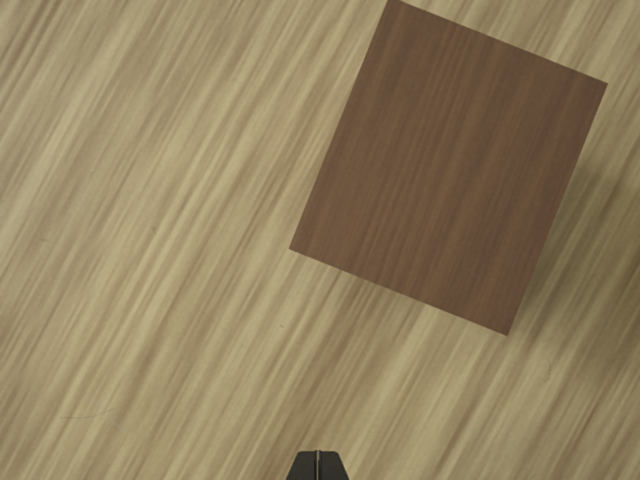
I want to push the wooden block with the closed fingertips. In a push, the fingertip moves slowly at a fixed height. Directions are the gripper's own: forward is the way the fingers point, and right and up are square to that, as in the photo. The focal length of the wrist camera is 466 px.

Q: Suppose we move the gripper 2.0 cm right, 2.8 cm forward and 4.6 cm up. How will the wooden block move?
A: It slides along with almost no turn.
